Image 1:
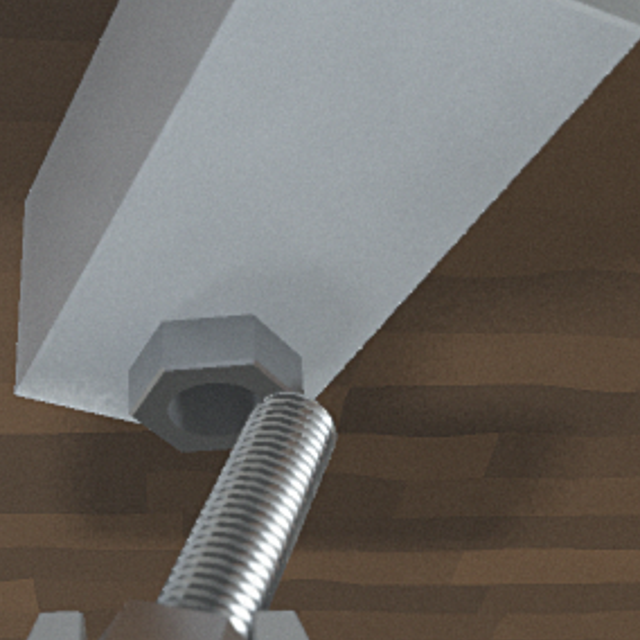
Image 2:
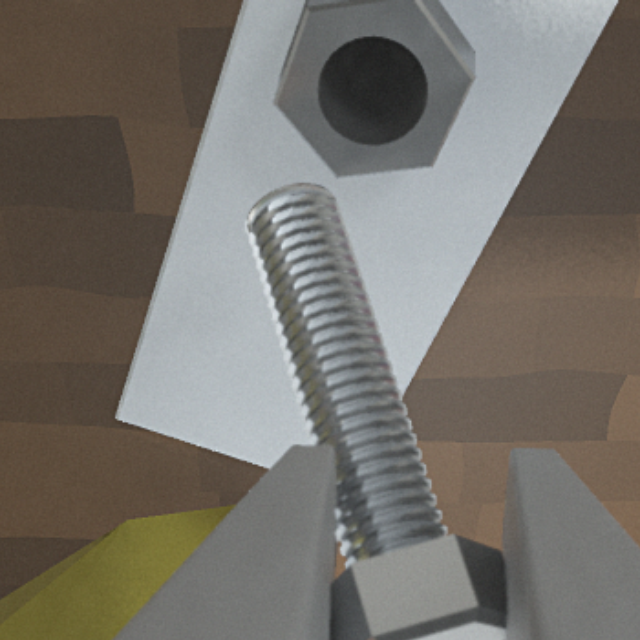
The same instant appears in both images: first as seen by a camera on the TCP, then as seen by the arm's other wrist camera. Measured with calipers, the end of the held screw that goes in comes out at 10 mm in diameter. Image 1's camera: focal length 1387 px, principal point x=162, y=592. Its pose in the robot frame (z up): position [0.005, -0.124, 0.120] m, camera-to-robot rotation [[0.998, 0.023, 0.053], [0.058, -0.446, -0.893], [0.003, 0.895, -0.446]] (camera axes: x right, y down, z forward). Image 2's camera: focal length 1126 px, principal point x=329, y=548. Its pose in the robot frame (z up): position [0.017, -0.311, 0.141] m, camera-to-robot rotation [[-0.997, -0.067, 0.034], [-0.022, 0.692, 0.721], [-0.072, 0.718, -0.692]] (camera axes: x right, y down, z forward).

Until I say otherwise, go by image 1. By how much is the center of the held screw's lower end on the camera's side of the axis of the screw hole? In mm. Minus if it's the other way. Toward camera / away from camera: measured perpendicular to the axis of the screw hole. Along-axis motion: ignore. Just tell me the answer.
8.2

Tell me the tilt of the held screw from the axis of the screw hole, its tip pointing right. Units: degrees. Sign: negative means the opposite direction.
16

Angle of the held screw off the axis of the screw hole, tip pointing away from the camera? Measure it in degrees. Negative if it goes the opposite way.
25

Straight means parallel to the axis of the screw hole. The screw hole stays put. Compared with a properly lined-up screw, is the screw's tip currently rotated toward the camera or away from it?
The tip is rotated 25° away from the camera.
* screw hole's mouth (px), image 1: x=215, y=410
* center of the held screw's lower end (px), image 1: x=293, y=428
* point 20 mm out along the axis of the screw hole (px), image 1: x=219, y=559
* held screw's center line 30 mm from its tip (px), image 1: x=217, y=595
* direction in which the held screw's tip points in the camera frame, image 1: [0.31, -0.61, 0.73]
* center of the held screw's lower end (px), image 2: x=291, y=213
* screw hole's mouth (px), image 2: x=372, y=92
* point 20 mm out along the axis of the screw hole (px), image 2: x=362, y=190
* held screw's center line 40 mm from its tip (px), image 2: x=401, y=564
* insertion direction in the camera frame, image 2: [0.07, -0.72, 0.69]
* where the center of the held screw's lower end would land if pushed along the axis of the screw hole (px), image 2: x=298, y=173
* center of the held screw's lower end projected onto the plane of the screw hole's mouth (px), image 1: x=290, y=365
